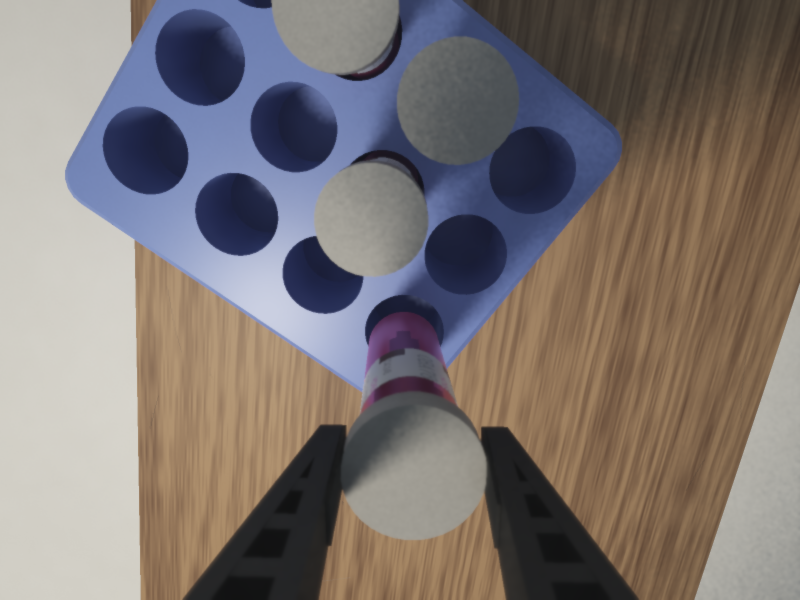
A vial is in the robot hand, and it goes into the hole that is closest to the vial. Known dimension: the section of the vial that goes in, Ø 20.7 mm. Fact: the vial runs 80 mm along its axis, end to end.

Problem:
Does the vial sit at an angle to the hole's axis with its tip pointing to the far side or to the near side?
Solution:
far side
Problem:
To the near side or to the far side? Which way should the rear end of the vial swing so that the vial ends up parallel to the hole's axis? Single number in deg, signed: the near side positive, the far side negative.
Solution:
-6
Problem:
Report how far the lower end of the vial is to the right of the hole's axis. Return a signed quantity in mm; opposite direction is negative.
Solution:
0
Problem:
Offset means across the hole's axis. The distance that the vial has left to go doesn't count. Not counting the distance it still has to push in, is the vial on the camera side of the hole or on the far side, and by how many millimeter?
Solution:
On the far side, 2 mm.
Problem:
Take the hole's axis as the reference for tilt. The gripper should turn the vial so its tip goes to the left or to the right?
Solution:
So the tip goes to the right.
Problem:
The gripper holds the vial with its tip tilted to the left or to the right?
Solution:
The tip is tilted to the left.
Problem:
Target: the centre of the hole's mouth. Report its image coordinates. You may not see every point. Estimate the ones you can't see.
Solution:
(404, 332)
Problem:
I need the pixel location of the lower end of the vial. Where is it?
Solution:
(403, 344)
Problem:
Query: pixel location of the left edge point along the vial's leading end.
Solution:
(372, 343)
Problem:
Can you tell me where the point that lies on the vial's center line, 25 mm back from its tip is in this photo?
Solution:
(405, 371)
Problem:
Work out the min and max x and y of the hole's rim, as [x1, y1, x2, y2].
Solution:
[364, 294, 443, 368]
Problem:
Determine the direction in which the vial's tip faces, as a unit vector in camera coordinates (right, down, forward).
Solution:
[-0.02, -0.20, 0.98]
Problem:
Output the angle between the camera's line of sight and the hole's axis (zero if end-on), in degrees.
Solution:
21°
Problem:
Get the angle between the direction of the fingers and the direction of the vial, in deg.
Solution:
7°
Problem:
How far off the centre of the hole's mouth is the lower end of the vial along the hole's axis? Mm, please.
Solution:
6 mm
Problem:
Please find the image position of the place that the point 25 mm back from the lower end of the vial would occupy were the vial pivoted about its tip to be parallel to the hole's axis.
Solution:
(401, 380)
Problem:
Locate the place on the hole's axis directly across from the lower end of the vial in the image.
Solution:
(403, 339)
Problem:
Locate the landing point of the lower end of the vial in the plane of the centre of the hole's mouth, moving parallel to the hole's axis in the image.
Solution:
(404, 337)
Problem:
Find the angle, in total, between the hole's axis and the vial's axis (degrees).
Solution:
7°
